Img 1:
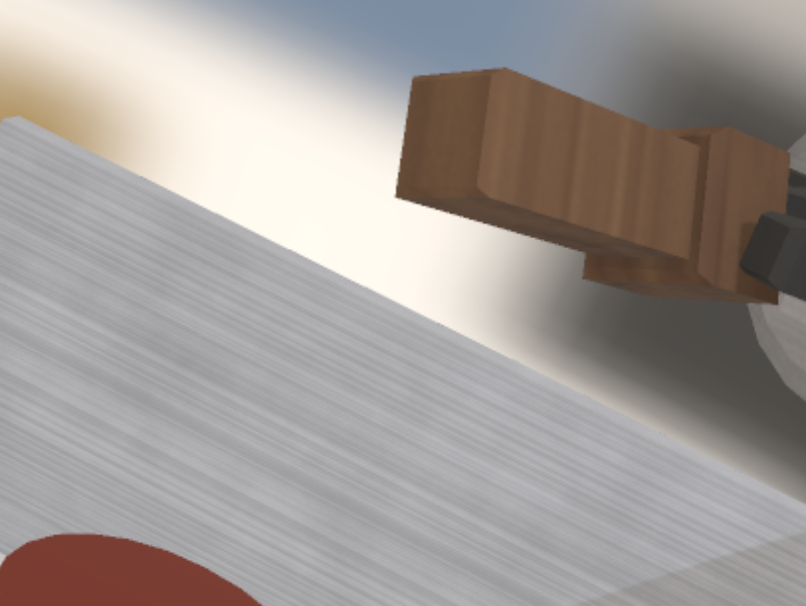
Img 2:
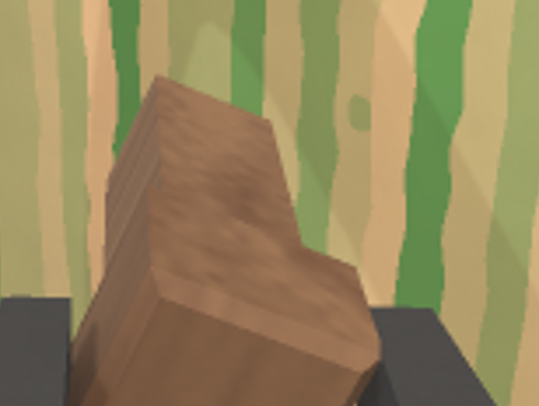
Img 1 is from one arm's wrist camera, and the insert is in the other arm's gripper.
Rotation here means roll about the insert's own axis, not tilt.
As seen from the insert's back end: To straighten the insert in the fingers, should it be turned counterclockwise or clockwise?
Counterclockwise
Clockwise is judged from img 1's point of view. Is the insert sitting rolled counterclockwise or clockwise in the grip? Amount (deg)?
Counterclockwise, 21°
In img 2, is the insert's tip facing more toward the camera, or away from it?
Away
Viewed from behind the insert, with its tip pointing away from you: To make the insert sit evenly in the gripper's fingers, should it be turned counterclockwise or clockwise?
Counterclockwise
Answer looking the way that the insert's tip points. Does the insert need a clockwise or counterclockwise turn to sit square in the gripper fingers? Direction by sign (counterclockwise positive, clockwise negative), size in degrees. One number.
21
